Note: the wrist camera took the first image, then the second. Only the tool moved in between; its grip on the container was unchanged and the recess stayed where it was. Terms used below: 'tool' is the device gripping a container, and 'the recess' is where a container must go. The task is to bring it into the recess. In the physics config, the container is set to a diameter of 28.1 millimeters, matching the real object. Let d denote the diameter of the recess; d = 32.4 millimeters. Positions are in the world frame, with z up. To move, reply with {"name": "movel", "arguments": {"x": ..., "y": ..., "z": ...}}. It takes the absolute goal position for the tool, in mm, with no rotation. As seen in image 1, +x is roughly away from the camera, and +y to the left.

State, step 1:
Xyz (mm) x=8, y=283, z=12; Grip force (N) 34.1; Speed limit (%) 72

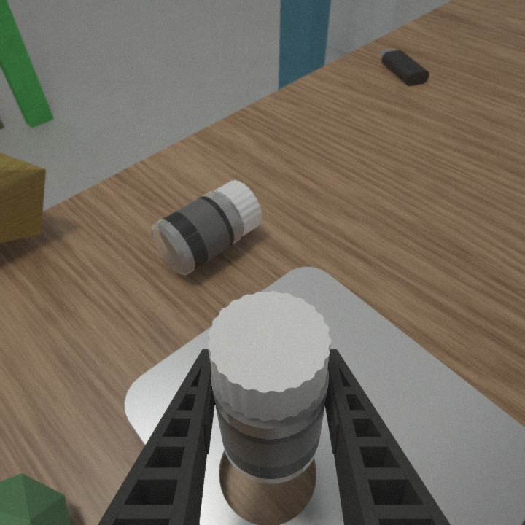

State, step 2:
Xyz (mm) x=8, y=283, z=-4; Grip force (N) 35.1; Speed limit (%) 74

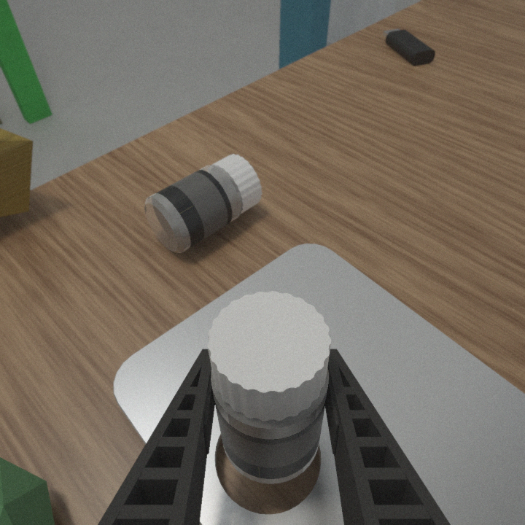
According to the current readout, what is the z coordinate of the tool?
-4 mm
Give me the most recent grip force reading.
35.1 N
